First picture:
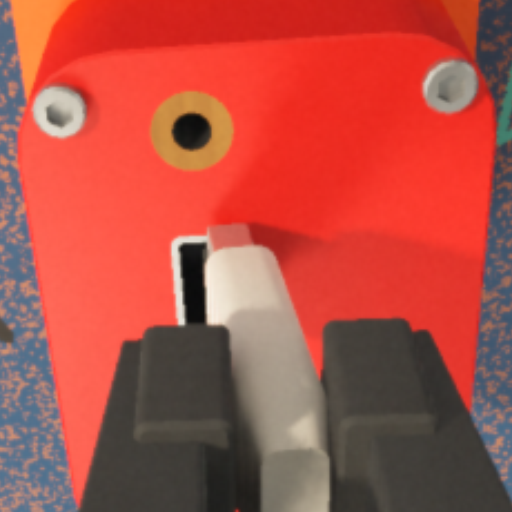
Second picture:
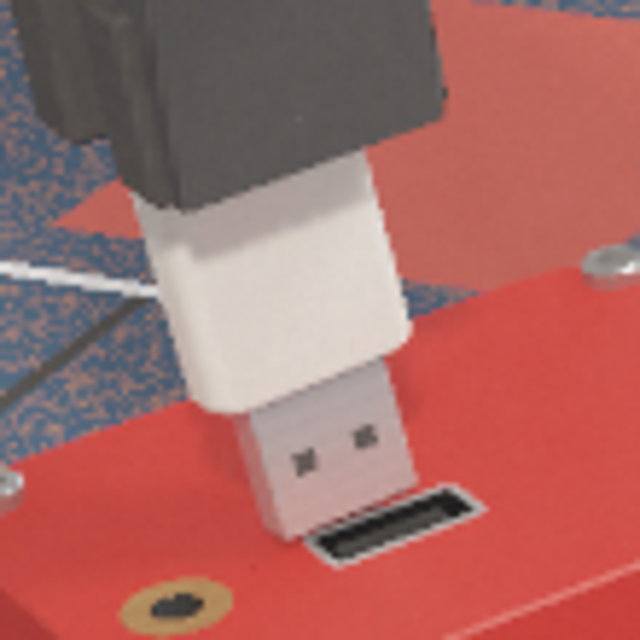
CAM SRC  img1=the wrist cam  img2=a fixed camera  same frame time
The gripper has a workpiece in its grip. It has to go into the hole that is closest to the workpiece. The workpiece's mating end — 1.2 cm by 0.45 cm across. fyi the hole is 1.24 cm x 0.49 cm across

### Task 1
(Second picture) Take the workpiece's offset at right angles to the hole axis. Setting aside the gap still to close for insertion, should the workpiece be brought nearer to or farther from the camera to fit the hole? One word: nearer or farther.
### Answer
nearer
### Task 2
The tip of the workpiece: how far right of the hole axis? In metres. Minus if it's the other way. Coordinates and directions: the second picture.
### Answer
-0.004
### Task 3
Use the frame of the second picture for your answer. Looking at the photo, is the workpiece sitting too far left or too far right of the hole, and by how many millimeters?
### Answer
Too far left, 4 mm
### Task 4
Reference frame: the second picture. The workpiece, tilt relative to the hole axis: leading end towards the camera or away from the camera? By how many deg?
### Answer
towards, 4°
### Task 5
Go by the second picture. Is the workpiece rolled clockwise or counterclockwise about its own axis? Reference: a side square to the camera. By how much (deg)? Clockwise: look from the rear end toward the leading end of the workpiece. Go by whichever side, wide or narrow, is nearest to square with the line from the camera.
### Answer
counterclockwise, 19°
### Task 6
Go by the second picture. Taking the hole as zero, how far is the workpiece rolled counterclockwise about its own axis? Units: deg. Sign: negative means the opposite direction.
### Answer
-2
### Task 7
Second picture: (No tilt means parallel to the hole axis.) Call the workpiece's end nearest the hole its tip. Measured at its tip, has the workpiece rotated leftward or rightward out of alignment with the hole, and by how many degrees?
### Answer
Rightward, 5°
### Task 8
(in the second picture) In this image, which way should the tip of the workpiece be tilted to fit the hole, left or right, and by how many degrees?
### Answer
Left, 5 degrees
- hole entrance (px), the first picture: (203, 290)
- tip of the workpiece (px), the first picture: (228, 273)
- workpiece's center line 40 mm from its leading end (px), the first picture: (284, 476)
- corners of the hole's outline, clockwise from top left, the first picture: (177, 243), (221, 240), (227, 334), (185, 337)
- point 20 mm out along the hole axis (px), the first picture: (203, 388)
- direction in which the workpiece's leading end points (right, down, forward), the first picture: [-0.09, -0.55, 0.83]
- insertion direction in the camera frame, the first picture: [0.00, -0.60, 0.80]
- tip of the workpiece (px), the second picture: (341, 506)
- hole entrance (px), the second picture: (394, 525)
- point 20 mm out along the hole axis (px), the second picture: (356, 297)
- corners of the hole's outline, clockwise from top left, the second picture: (310, 540), (447, 488), (477, 510), (339, 563)
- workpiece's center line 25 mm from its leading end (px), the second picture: (260, 216)
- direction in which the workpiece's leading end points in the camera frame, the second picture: [0.19, 0.86, 0.47]
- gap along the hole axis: 0.002 m
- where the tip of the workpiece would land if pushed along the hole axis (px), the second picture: (344, 524)
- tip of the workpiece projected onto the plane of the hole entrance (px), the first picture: (227, 266)
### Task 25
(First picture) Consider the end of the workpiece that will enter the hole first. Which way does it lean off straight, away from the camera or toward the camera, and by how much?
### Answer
Away from the camera, 4°
